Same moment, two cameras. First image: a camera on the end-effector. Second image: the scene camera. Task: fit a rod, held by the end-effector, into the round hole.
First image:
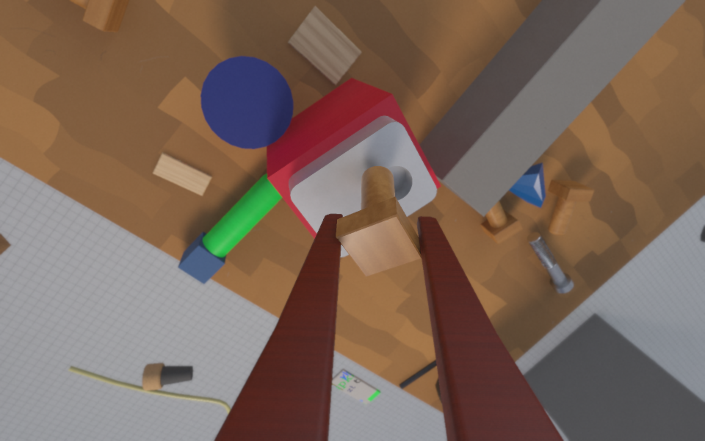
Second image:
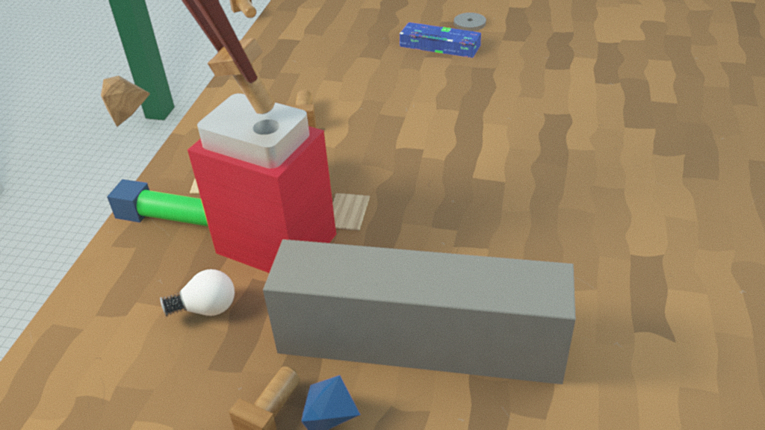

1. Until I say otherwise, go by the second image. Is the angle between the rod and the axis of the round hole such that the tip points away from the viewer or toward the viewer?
Toward
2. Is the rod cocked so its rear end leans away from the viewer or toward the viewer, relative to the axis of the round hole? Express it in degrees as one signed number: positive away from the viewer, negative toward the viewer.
7
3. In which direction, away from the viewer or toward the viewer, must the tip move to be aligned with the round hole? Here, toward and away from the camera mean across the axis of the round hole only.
Toward
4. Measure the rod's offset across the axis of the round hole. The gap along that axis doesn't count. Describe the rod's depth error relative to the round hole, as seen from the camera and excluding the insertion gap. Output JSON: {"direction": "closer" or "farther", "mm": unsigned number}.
{"direction": "farther", "mm": 11}
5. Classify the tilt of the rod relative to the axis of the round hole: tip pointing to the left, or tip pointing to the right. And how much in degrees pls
Right, 20°
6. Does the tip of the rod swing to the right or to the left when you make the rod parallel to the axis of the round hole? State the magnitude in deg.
Left, 20°
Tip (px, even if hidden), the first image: (377, 177)
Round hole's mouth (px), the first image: (394, 183)
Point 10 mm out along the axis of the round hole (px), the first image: (401, 191)
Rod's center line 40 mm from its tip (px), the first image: (379, 240)
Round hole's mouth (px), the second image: (266, 127)
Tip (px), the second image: (266, 109)
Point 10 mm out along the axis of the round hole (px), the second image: (263, 113)
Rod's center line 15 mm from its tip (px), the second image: (255, 90)
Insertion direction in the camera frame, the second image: [0.05, 0.75, 0.66]
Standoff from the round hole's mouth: 6 mm
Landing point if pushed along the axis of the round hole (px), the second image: (268, 116)
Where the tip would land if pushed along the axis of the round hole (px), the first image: (374, 173)
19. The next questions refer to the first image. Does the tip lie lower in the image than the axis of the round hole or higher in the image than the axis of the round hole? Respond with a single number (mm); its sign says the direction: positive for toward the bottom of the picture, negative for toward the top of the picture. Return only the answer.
-6
